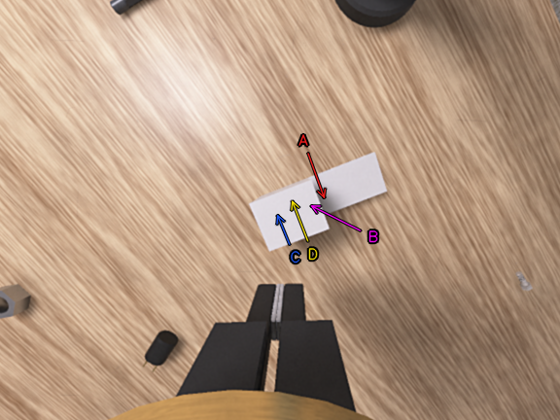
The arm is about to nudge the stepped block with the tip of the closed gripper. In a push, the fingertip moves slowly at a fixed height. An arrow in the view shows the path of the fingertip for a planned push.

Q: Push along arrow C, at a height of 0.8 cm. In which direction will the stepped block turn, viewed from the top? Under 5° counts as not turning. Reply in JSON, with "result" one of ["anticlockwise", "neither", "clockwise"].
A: {"result": "clockwise"}
